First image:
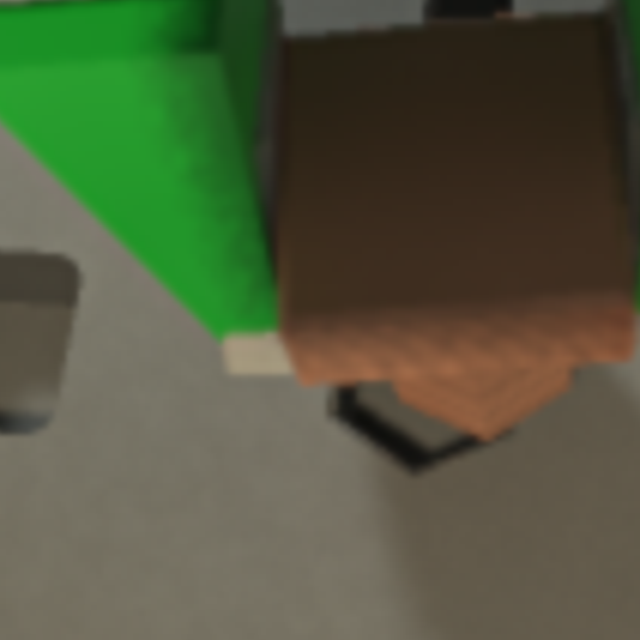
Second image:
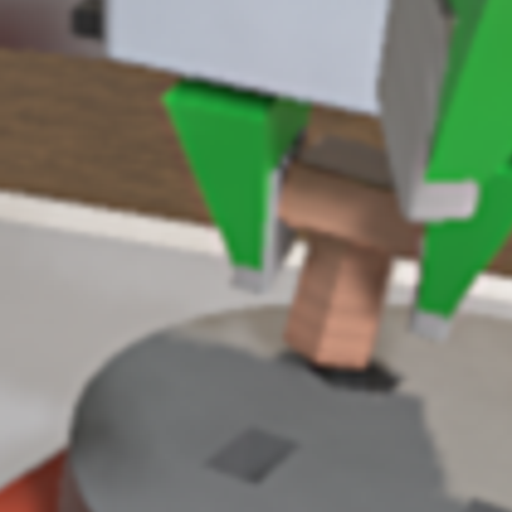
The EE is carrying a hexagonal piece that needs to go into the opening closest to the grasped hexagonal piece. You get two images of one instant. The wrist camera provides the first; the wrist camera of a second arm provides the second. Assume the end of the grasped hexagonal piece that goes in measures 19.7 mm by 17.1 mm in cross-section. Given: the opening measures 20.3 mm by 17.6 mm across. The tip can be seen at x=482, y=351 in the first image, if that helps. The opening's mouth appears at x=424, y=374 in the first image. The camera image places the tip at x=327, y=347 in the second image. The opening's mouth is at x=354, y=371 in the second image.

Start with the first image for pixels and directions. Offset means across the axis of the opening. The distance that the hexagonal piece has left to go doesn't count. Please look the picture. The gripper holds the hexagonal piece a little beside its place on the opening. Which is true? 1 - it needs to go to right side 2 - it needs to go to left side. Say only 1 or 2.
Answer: 2
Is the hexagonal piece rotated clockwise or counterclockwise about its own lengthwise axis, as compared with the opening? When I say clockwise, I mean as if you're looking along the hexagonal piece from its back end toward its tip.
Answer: Counterclockwise
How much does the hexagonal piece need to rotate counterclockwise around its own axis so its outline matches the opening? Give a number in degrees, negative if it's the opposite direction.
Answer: -8.3
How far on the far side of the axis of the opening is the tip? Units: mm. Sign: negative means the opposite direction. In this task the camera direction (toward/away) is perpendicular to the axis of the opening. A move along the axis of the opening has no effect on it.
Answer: 0.5
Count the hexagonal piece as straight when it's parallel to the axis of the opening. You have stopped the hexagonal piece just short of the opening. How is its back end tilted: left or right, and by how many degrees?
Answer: Left, 3.6°
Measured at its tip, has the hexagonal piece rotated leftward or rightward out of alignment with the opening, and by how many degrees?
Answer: Rightward, 3.6°
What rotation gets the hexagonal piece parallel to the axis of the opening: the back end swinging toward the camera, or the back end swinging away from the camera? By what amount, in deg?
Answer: Toward, 0.6 deg
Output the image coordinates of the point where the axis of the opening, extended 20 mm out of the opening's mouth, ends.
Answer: x=415, y=294
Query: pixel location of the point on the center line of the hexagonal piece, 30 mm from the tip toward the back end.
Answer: x=457, y=214
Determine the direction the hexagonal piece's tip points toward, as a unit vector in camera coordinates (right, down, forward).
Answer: [0.04, 0.39, 0.92]
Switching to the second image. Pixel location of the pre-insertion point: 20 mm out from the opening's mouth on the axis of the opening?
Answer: x=372, y=280
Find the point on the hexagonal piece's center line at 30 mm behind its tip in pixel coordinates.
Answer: x=363, y=210
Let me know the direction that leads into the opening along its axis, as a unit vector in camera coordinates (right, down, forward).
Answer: [-0.15, 0.94, 0.31]
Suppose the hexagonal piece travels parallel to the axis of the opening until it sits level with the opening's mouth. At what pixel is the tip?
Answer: x=324, y=364
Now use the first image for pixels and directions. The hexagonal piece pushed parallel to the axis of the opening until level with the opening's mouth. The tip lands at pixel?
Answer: x=483, y=365
